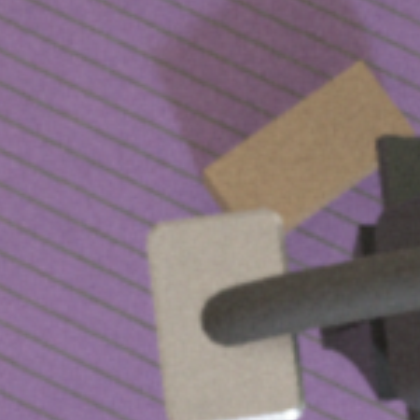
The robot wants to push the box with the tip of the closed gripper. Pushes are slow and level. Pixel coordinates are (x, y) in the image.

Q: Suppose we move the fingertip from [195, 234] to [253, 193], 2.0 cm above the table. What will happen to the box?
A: It slides along with almost no turn.
